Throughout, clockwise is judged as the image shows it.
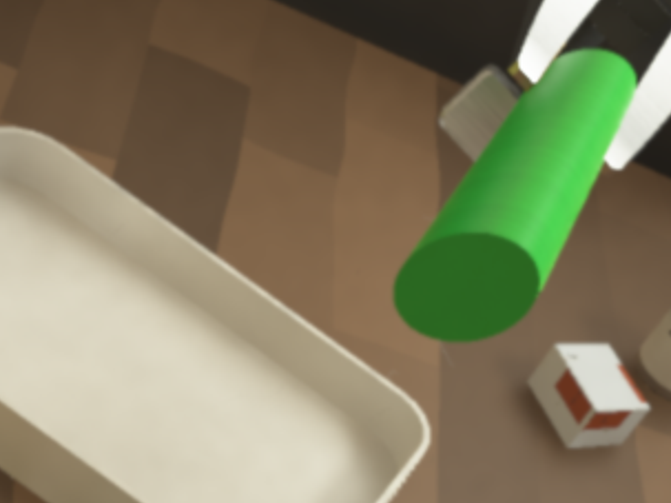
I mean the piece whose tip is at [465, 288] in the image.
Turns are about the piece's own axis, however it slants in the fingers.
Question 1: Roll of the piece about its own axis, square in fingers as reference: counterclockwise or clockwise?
Clockwise

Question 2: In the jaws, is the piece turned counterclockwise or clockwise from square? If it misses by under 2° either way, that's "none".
Clockwise
